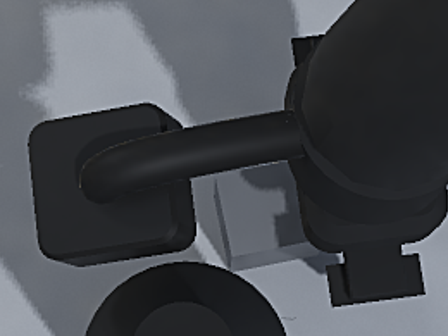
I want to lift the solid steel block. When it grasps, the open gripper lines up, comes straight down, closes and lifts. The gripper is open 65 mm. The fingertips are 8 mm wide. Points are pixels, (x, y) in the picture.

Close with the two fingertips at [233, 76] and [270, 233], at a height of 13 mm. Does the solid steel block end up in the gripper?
No
